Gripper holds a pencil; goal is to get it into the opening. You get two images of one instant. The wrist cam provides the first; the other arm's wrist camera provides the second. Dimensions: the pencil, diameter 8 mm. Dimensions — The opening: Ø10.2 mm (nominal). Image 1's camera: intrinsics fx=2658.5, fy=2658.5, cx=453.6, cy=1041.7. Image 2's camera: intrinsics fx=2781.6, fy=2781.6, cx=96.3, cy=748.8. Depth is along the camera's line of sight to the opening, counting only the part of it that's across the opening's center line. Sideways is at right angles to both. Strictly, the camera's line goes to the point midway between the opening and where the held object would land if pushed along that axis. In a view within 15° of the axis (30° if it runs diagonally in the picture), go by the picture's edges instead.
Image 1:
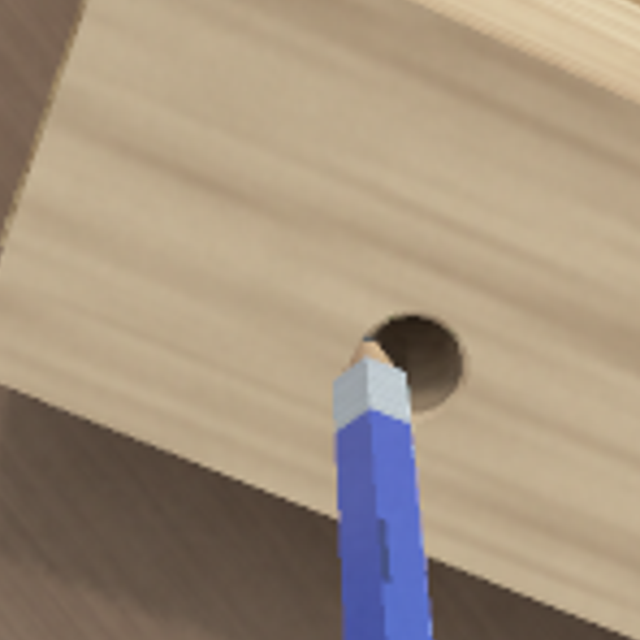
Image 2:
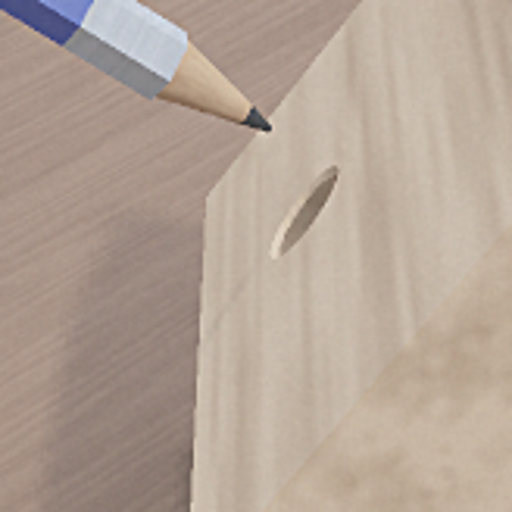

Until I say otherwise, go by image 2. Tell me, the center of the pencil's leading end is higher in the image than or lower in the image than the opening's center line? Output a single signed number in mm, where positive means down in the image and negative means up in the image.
-4.9

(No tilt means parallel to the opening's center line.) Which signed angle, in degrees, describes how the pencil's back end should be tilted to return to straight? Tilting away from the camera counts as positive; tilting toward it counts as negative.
+3.7°

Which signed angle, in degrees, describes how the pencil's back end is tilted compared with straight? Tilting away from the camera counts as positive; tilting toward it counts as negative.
-3.7°

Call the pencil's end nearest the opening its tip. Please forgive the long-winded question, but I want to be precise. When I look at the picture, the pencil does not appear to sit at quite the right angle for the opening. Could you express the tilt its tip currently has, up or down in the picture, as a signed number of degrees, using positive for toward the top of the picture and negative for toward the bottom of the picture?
+4.1°

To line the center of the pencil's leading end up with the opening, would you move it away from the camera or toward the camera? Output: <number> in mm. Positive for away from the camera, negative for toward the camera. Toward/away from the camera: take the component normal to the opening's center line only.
-5.0

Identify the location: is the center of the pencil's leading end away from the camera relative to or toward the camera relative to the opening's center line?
away
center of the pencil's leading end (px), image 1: (367, 338)
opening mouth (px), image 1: (412, 367)
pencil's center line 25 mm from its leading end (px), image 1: (375, 454)
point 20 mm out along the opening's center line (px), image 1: (410, 441)
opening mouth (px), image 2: (304, 212)
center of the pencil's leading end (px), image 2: (270, 129)
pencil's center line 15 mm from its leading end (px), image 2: (152, 56)
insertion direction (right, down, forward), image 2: [0.81, 0.51, 0.28]
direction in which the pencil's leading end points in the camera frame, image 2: [0.84, 0.43, 0.32]
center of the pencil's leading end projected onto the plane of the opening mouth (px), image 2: (322, 167)
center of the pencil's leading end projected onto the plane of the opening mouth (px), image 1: (369, 314)
